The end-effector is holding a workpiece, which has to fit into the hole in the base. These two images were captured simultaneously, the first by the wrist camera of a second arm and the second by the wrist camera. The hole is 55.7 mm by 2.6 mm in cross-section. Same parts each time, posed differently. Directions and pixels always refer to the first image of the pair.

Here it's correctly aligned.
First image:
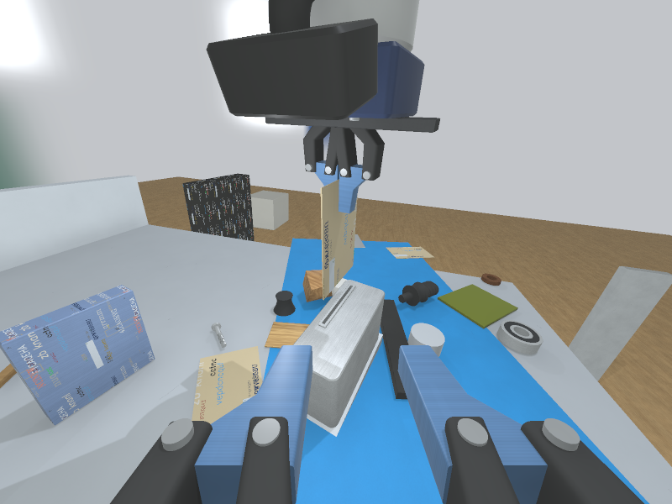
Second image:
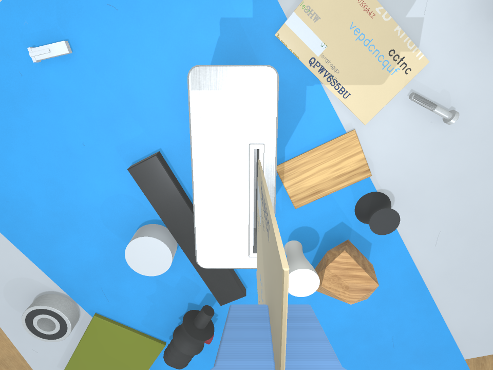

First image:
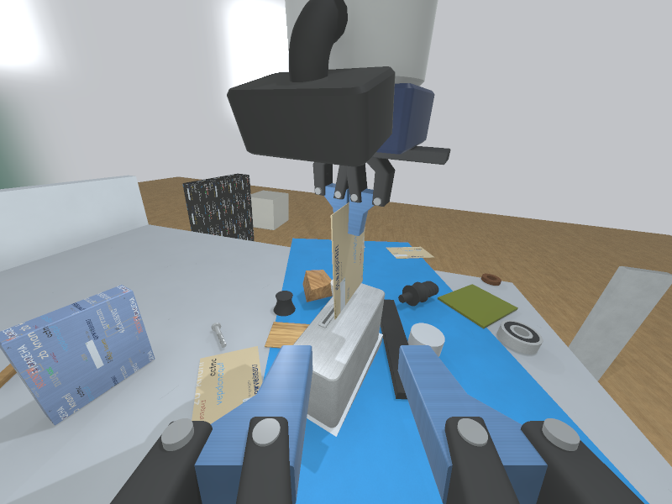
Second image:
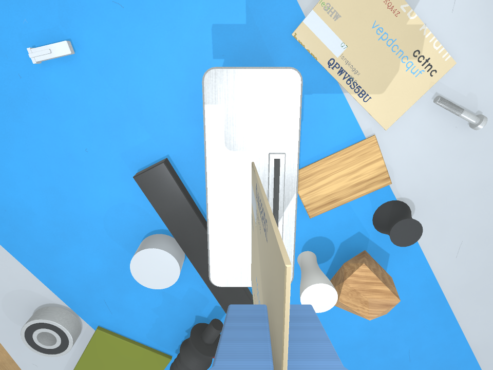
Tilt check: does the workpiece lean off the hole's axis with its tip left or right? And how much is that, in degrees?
Right, 2°

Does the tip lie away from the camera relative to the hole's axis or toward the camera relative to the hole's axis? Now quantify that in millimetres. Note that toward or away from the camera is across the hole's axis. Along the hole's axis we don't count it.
Toward, 5.9 mm

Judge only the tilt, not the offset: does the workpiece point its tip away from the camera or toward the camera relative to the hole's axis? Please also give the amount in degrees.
0°

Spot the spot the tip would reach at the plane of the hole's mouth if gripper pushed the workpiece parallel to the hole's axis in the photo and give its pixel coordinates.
[349, 307]

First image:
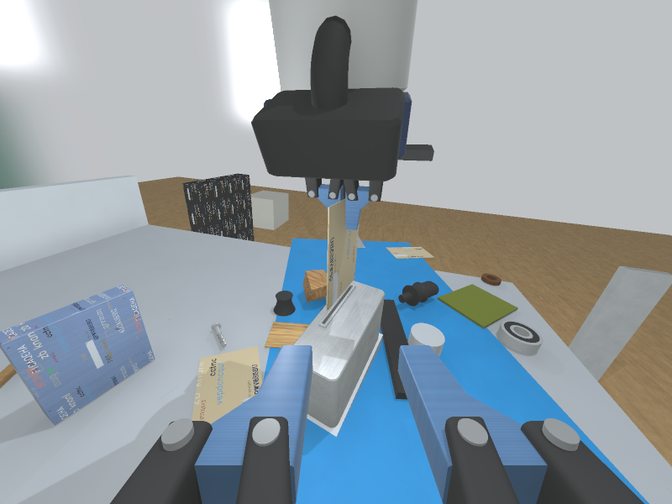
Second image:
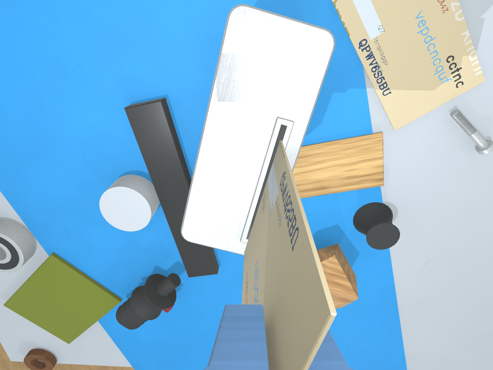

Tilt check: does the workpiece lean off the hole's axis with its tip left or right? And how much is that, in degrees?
Left, 1°

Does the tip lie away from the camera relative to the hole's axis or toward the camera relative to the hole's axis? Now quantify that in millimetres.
Away, 3.1 mm

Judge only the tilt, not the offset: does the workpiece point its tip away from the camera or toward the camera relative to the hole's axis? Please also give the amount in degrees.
Toward, 4°

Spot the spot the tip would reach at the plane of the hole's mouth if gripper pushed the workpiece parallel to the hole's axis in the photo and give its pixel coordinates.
[341, 300]

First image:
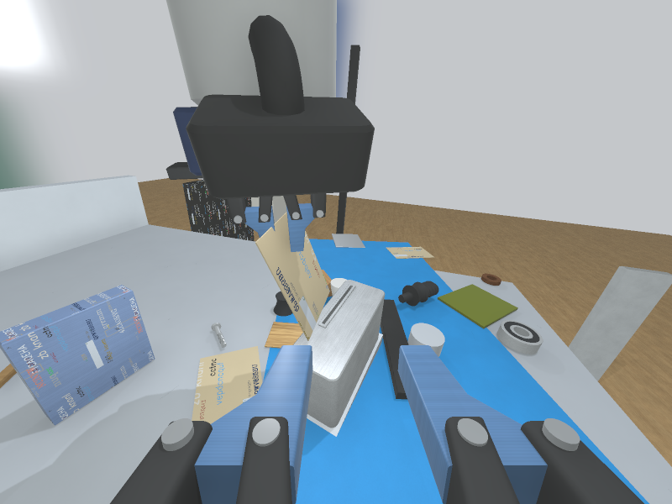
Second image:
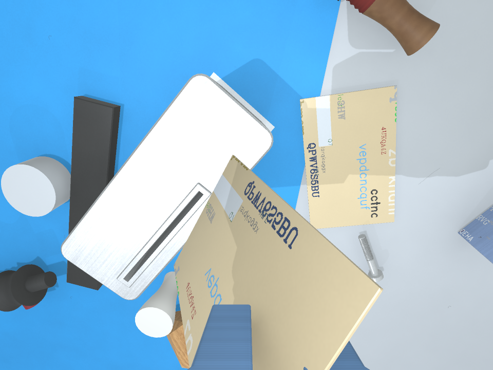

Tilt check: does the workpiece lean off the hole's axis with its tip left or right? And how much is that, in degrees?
Right, 18°

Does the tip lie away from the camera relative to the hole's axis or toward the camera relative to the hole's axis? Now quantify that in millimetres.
Toward, 17.5 mm

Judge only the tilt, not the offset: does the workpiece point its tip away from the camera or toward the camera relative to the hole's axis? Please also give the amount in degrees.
Toward, 1°

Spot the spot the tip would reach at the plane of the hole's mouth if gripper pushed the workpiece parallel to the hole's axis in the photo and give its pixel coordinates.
[320, 317]
